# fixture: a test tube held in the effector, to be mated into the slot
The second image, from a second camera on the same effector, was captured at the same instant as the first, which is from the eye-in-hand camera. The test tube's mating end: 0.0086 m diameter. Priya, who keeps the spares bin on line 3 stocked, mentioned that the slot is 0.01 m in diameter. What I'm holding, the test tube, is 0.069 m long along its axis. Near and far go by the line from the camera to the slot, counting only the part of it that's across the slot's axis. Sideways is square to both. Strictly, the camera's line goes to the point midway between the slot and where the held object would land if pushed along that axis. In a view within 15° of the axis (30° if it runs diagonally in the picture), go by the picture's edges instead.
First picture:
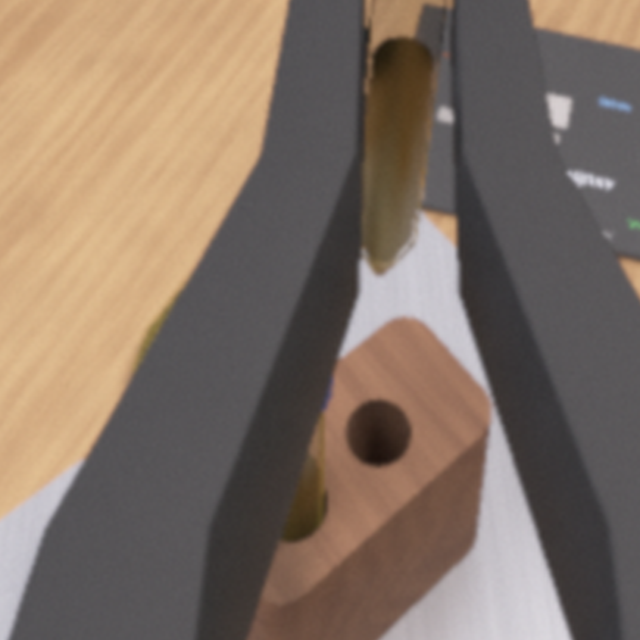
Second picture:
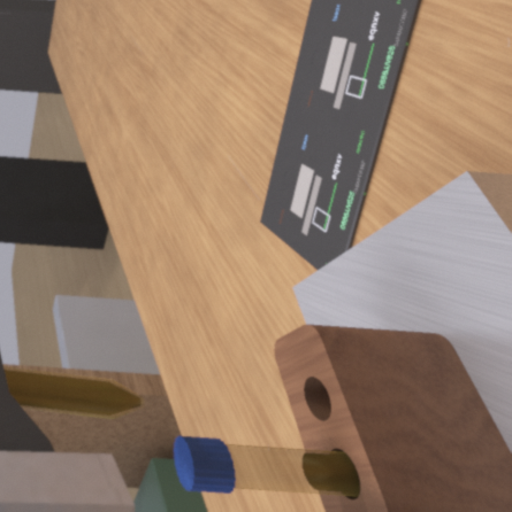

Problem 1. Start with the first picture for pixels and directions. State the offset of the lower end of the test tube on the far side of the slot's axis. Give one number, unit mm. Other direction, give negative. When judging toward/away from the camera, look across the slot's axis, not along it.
-5.3
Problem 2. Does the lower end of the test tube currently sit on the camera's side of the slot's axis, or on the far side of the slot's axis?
Camera's side
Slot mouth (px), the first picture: (378, 432)
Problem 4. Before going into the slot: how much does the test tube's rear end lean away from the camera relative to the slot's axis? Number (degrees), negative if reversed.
0.6
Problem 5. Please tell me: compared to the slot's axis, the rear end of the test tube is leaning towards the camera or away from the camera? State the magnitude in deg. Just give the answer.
Away, 0.6°
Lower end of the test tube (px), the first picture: (379, 268)
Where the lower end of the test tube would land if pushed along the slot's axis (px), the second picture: (331, 415)
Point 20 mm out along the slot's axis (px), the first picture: (382, 353)
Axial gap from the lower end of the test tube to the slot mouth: 47.1 mm
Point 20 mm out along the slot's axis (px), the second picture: (240, 393)
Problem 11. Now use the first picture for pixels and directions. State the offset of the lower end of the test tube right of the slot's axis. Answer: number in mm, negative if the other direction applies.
-0.9
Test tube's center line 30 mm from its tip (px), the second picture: (22, 388)
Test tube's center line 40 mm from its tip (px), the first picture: (403, 50)
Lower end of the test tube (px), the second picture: (143, 402)
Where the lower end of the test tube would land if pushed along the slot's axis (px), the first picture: (370, 469)
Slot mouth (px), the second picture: (317, 398)
